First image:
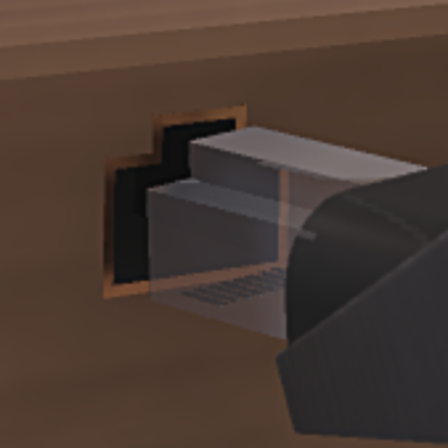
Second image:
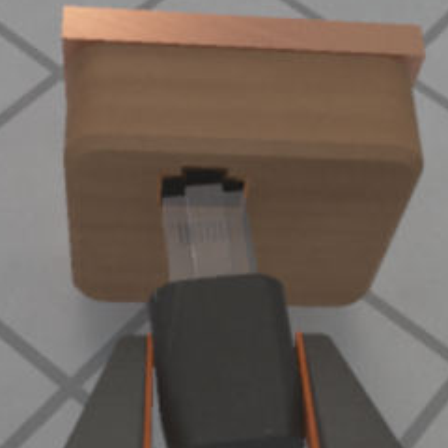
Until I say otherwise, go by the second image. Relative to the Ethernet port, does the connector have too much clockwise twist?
No.
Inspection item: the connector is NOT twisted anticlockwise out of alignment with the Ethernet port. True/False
False
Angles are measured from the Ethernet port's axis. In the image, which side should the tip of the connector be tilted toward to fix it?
Right
